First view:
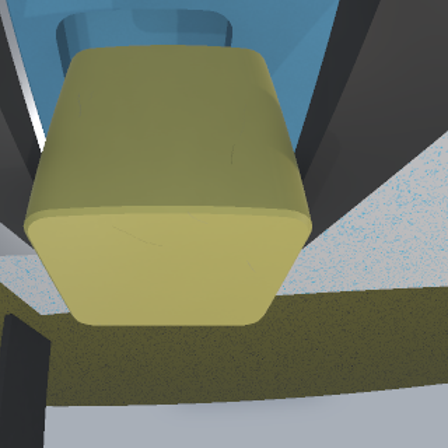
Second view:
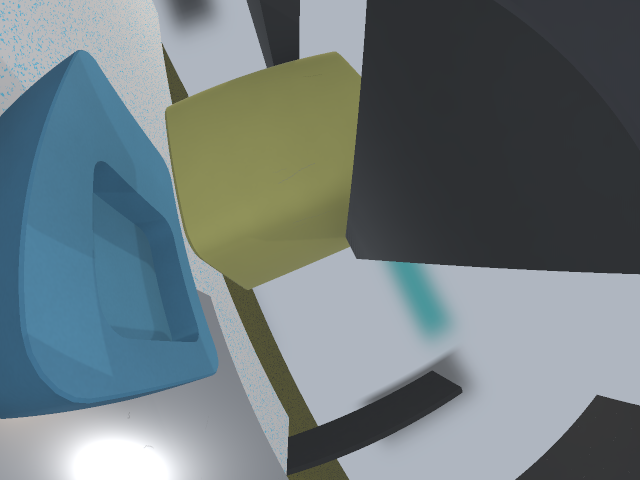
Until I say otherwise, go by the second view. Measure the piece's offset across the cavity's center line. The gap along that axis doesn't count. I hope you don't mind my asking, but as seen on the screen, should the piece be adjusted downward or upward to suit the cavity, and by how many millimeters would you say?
Downward, 6.2 mm
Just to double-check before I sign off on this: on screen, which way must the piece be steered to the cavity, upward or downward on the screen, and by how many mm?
Downward, 6.2 mm
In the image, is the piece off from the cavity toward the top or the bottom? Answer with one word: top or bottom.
top
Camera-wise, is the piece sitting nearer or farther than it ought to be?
farther
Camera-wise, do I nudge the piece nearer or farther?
nearer
